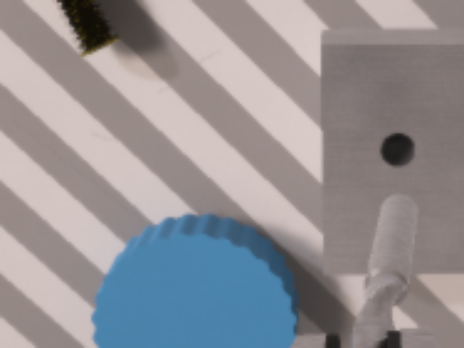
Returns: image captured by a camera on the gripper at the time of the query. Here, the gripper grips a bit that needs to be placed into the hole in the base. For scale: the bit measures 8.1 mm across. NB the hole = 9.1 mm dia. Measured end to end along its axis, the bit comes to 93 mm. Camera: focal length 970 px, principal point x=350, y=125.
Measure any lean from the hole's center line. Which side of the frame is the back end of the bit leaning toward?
Left

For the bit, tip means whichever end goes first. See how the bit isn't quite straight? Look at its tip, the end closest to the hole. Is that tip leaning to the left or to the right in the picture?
Right

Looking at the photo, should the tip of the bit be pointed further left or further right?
It should be pointed further left.

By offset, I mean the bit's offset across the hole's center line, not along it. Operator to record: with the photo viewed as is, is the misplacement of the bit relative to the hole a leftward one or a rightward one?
Leftward

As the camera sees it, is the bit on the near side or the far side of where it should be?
the far side
